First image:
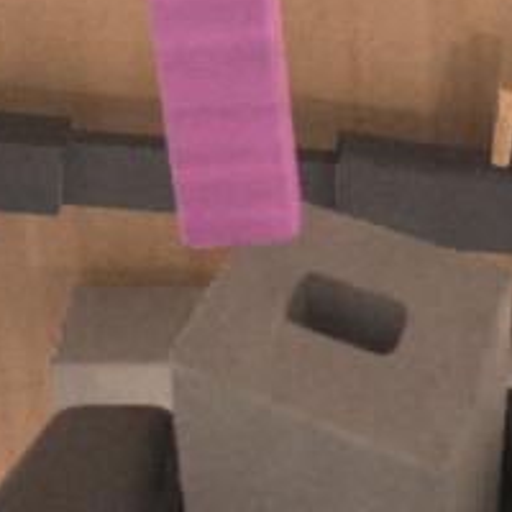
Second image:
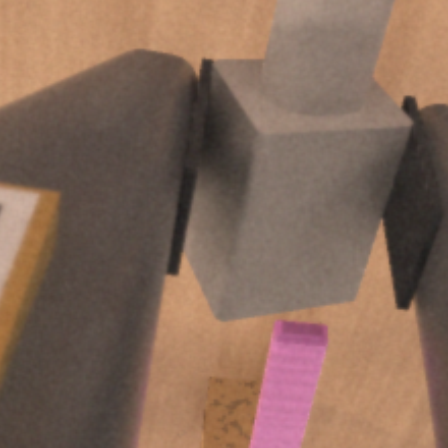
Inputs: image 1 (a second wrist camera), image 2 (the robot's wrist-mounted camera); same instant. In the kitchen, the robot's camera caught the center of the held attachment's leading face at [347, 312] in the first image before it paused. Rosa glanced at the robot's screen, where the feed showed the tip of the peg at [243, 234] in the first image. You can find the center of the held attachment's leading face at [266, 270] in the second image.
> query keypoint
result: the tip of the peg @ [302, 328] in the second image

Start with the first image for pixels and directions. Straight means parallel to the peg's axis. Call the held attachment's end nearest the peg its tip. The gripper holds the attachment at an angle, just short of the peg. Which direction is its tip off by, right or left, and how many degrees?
Right, 3 degrees

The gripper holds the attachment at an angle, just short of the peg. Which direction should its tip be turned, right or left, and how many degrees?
Left, 3 degrees

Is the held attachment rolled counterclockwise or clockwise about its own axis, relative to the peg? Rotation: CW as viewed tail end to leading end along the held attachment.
counterclockwise

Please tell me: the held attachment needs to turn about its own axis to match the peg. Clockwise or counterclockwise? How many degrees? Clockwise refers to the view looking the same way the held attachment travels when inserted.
clockwise, 23°

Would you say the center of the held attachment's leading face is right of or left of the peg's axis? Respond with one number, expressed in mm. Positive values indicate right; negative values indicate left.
+4.9

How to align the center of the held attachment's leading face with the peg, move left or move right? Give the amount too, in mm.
left, 4.9 mm

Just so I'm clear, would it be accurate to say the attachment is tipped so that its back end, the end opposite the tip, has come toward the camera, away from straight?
No

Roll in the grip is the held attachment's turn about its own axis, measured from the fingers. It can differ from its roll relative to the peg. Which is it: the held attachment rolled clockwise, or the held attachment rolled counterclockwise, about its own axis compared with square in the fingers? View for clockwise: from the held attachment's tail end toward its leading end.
counterclockwise

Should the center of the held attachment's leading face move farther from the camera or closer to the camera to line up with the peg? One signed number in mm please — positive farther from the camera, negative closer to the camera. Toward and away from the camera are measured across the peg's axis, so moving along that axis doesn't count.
-1.2

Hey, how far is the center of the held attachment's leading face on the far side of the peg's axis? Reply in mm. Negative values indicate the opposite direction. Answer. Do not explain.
+1.2

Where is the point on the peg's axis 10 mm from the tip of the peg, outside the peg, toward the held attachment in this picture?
[263, 392]

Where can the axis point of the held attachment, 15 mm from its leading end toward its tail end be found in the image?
[349, 489]

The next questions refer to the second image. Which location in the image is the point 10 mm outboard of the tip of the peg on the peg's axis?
[316, 268]

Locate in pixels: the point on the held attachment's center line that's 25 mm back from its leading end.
[319, 63]

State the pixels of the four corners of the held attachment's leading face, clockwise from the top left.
[176, 239], [308, 225], [358, 302], [216, 325]

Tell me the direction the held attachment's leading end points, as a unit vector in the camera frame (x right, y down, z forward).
[-0.22, 0.84, 0.49]

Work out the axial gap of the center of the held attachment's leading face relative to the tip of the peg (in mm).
6.8 mm

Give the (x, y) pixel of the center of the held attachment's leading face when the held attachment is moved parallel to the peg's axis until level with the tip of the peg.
[259, 311]

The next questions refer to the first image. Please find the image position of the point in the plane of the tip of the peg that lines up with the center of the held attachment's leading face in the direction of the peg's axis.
[336, 205]
